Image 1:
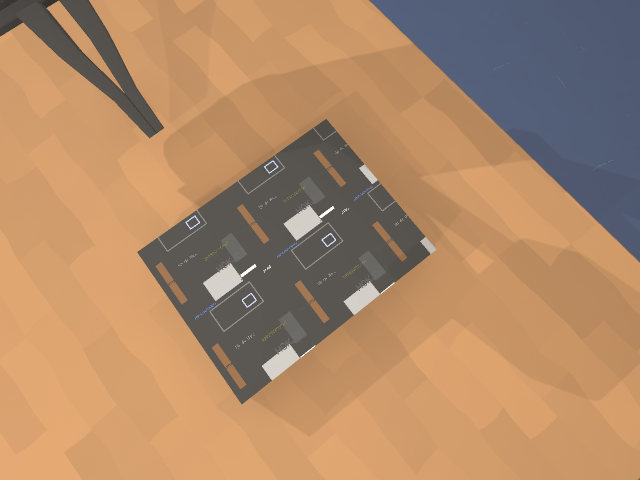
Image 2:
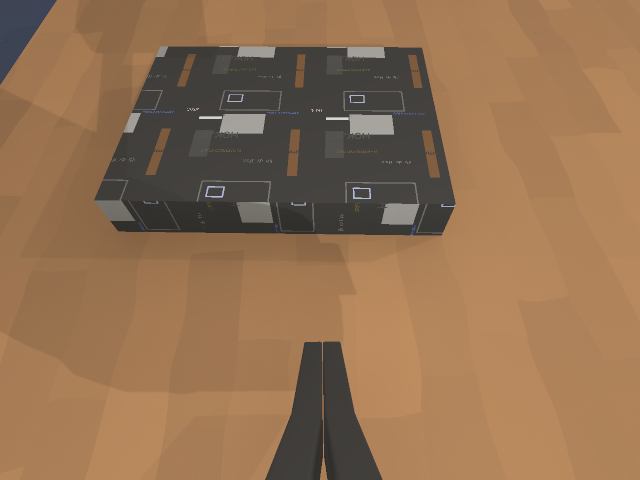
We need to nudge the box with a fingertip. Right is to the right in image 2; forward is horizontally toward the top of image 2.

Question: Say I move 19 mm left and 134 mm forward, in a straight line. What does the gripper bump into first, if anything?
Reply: The box
